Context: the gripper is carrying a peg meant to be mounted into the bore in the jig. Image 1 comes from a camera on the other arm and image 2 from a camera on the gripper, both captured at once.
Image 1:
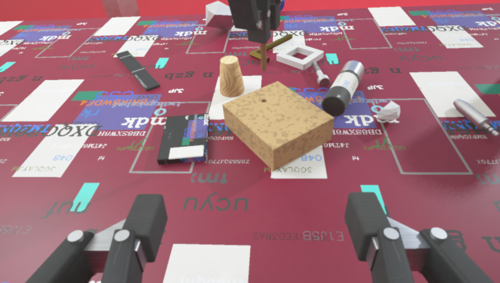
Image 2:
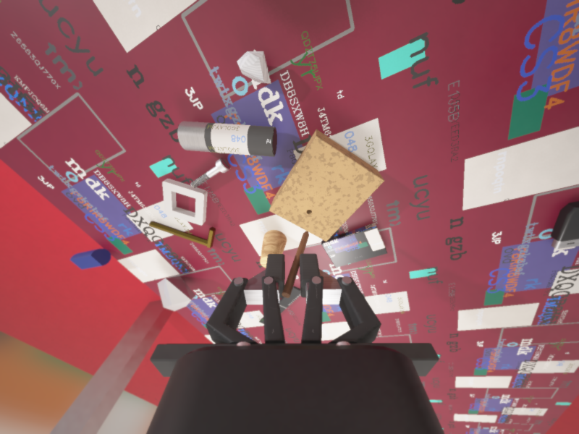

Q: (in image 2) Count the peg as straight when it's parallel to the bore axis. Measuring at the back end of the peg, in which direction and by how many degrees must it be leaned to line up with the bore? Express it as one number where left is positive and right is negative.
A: -9.5°
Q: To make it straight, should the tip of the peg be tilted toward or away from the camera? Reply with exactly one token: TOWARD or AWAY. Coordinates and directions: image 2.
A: AWAY
